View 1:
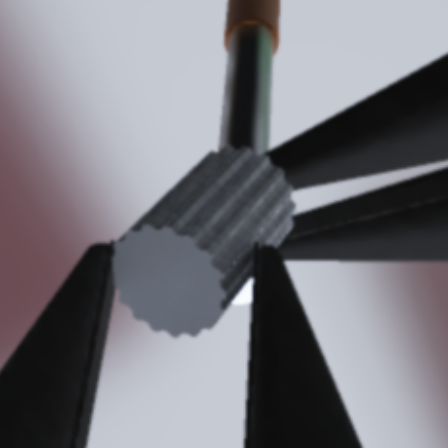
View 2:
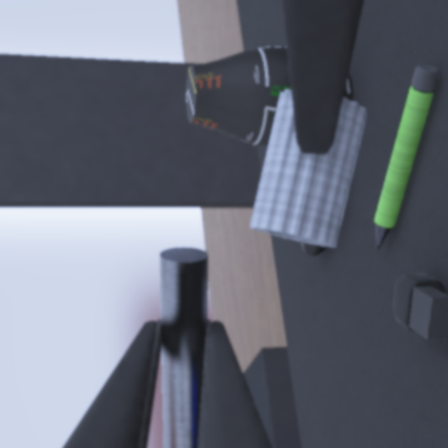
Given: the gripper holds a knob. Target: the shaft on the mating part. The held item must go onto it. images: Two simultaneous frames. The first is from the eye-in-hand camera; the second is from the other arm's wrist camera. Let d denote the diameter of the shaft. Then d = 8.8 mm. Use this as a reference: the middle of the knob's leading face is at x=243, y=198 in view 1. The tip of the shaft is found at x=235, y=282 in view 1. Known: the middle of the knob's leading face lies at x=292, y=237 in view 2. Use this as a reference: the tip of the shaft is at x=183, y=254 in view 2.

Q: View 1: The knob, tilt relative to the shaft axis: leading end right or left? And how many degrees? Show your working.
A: Leading end at x=243, y=198
20 mm back along its center line: x=178, y=269
If it were straight, that would be at x=236, y=298
The difference has a component of 59.6 px left
At about 8.3 px/mm, that's 59.6 / 8.3 = 7.2 mm
Its rear end leans asin(7.2 / 20) = 21° that way, so its leading end points right
Answer: Right, 21 degrees
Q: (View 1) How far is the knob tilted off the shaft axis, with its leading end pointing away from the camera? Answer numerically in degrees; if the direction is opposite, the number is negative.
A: +9
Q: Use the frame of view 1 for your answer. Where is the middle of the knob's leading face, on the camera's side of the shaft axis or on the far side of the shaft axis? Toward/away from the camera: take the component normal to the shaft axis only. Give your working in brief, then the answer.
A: View 1: leading end at x=243, y=198, shaft at x=235, y=282
View 2: leading end at x=292, y=237, shaft at x=183, y=254
Let g be the gap along the axis, d the offset away from view 1's camera, and s the offset to the right in view 1
s ≈ 0.3 mm
In view 1 it looks -11.4 mm out along the axis: 0.67 g + 0.74 d = -11.4
In view 2 it looks 3.0 mm out along the axis: 0.95 g + 0.08 d - 0.31 s = 3.0
Solving: g = 4.9 mm, d = -19.9 mm
Answer: Camera's side
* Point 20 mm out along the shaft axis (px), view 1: x=228, y=380
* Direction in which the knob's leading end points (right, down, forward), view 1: [0.36, -0.48, 0.81]
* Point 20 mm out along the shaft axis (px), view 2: x=182, y=141
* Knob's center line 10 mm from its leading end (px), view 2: x=306, y=180
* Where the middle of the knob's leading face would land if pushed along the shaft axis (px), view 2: x=291, y=263
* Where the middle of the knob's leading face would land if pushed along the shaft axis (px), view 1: x=244, y=176
